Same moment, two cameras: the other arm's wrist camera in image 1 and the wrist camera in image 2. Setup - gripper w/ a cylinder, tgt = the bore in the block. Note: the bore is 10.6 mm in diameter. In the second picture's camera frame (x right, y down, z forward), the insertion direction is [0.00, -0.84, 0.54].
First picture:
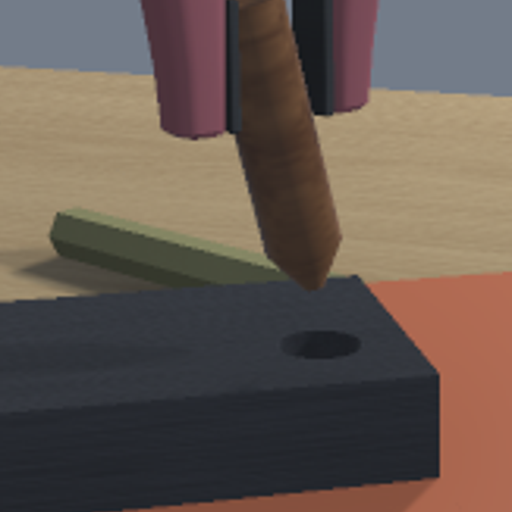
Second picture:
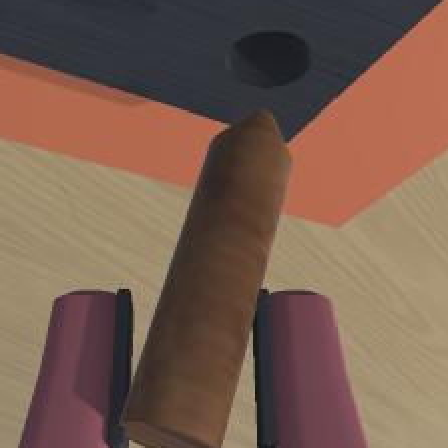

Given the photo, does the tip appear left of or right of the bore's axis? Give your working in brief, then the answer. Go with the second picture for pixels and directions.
Tip at x=262, y=116, bore at x=269, y=60
Gap along the axis ≈ 8.1 mm
Pushed straight in, it lands at x=259, y=62
Its miss has a component of 10.5 px left
Scale that way ≈ 8.29 px/mm
Offset = 10.5 / 8.29 = 1.3 mm
Final answer: left
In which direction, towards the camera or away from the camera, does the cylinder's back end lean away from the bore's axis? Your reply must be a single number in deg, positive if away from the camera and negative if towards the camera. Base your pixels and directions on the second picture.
-2
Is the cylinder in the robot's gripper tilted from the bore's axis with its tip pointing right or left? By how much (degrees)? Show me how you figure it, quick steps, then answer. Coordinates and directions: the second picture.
Tip at x=262, y=116
30 mm back along its center line: x=192, y=356
If it were straight, that would be at x=276, y=368
The difference has a component of 83.0 px left
At about 10.41 px/mm, that's 83.0 / 10.41 = 8.0 mm
Its back end leans asin(8.0 / 30) = 15° that way, so its tip points right
Final answer: 15° right
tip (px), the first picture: x=313, y=285
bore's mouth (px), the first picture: x=320, y=344
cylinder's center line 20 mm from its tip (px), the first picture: x=277, y=140
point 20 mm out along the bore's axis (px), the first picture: x=319, y=191
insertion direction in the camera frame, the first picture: [0.00, 0.97, 0.25]
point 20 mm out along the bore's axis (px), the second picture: x=279, y=203
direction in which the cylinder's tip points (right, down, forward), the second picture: [0.27, -0.80, 0.53]
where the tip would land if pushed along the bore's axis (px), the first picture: x=314, y=347
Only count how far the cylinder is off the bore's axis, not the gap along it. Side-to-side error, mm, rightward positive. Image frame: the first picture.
-0.7 mm
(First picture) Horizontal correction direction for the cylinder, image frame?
right
